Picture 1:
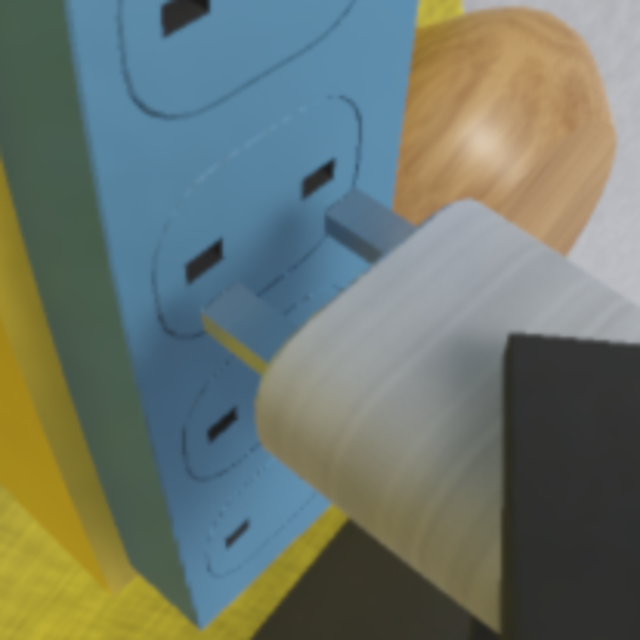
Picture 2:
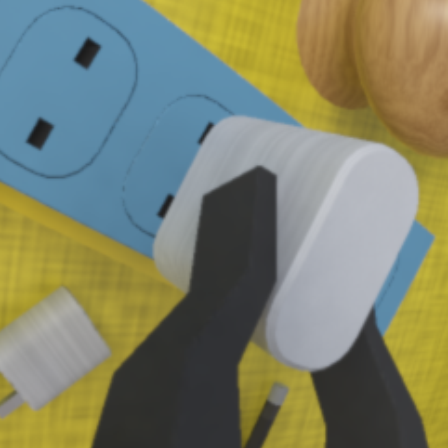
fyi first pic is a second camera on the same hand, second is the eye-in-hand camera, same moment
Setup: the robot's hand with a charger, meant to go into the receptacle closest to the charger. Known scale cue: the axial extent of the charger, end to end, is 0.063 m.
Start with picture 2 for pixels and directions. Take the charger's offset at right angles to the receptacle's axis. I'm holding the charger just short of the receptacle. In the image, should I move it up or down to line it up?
up

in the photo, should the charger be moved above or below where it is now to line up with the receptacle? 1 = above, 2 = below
1

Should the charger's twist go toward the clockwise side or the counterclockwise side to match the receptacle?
clockwise

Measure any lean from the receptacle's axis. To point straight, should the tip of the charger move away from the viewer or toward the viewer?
toward

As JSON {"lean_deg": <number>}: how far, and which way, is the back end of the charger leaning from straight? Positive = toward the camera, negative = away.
{"lean_deg": 2}

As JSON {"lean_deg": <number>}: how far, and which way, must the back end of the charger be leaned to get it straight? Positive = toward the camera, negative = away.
{"lean_deg": -2}

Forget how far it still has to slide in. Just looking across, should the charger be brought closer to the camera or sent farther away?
farther away
